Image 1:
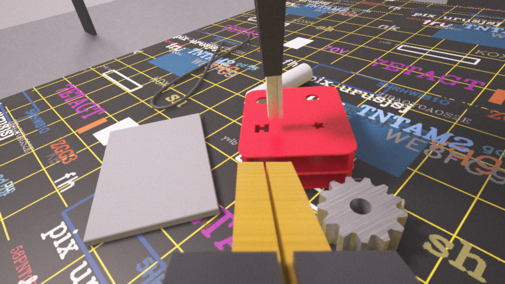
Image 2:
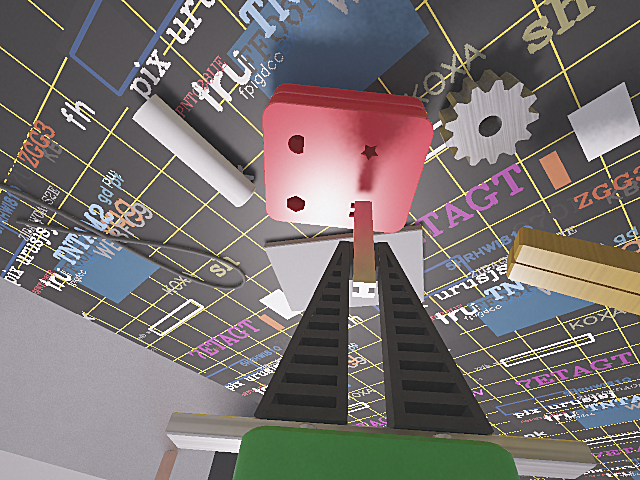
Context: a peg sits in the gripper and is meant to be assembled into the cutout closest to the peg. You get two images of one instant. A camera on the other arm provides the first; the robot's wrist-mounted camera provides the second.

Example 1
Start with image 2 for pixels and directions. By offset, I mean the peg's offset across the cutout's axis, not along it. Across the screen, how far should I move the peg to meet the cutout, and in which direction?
2.4 mm to the left
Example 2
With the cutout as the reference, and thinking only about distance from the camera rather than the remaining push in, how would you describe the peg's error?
Closer to the camera than the target
